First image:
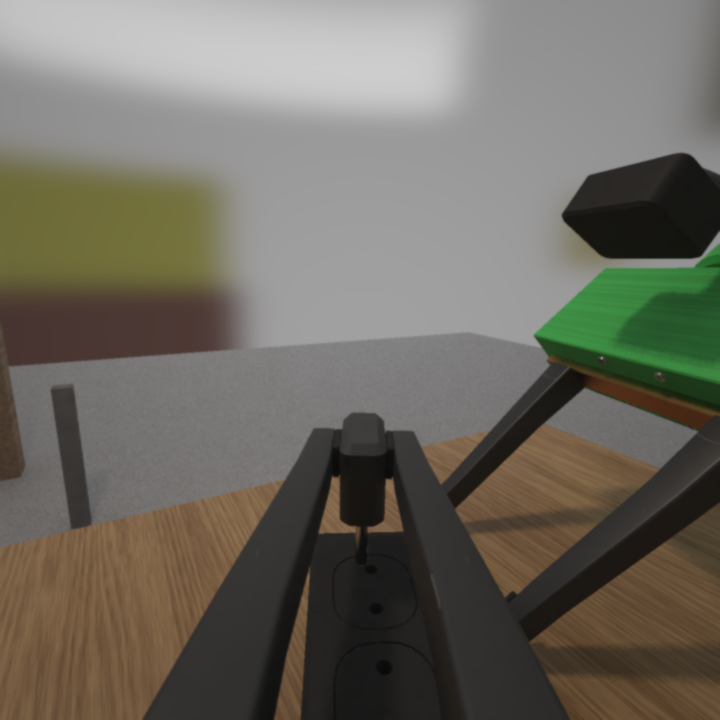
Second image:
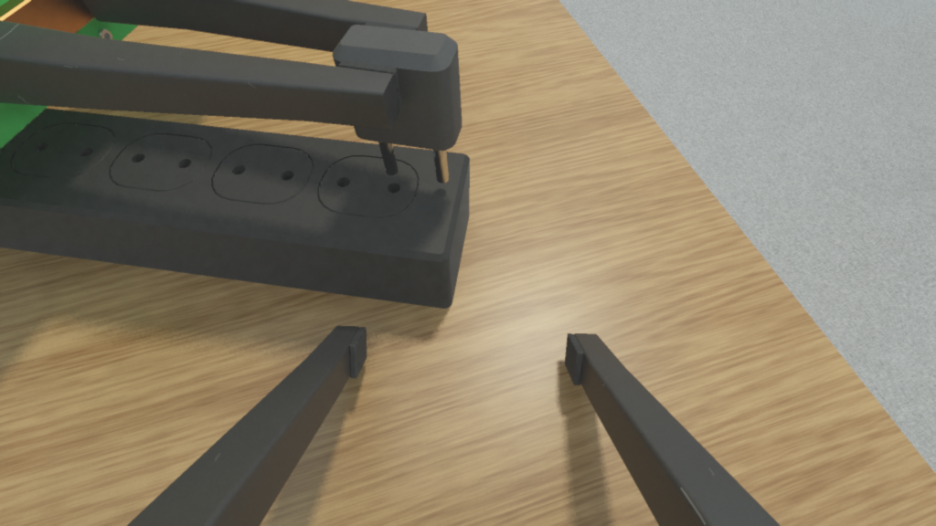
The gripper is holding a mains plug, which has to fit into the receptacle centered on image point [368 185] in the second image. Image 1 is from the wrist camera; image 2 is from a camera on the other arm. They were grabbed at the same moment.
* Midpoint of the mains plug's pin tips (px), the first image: (361, 545)
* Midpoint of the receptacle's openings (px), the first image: (373, 587)
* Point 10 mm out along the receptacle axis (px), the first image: (374, 563)
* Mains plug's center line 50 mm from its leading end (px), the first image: (363, 429)
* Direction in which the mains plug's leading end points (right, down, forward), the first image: [-0.02, 0.96, 0.27]
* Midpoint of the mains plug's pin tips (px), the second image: (417, 175)
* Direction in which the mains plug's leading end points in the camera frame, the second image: [0.03, 0.56, 0.83]
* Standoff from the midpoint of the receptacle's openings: 4.4 mm
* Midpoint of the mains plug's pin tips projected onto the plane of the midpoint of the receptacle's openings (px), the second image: (418, 184)
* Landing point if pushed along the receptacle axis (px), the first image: (361, 554)
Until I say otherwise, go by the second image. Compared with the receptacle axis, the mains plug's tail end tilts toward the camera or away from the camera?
Away
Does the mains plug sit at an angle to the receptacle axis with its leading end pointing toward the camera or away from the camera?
Toward
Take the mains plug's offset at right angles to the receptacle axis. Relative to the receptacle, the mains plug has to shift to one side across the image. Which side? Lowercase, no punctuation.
left
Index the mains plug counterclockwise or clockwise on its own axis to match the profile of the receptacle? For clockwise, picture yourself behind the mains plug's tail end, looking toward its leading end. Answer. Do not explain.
Counterclockwise
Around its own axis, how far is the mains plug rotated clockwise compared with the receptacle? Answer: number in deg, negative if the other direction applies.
5
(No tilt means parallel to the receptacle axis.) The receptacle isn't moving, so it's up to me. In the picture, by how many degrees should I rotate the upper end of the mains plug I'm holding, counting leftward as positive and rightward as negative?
-2°
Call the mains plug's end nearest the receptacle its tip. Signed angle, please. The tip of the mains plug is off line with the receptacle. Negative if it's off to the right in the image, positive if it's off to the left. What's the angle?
-2°
